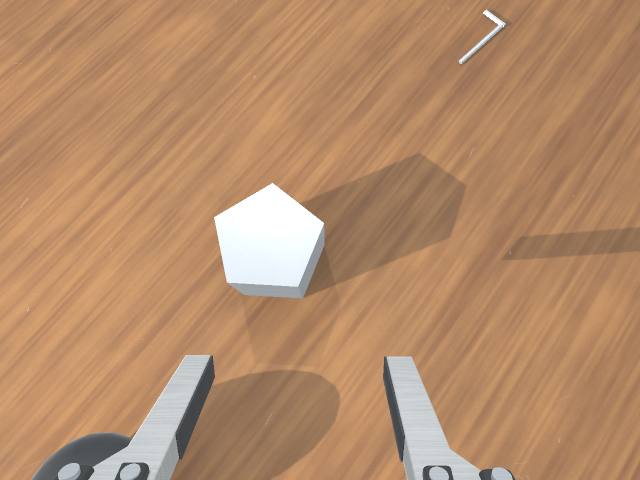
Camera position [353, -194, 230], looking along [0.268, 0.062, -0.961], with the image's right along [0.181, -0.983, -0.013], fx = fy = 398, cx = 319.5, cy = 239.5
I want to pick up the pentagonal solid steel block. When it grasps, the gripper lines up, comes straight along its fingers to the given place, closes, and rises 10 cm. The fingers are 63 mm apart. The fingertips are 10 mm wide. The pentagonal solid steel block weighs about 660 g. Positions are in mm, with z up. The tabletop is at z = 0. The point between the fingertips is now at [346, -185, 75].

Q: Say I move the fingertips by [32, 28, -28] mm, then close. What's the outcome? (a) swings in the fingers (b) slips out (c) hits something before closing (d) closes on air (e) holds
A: d

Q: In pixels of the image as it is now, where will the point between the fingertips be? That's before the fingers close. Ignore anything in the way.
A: [256, 283]

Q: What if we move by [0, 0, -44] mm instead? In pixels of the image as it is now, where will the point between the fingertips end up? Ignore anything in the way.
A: [304, 363]

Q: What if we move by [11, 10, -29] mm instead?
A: [285, 334]

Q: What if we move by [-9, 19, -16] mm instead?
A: [251, 379]

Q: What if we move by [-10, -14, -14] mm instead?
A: [331, 398]

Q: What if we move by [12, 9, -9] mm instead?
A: [285, 330]

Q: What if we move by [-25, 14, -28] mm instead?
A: [257, 419]

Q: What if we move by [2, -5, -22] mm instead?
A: [313, 362]

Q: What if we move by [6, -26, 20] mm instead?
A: [376, 364]
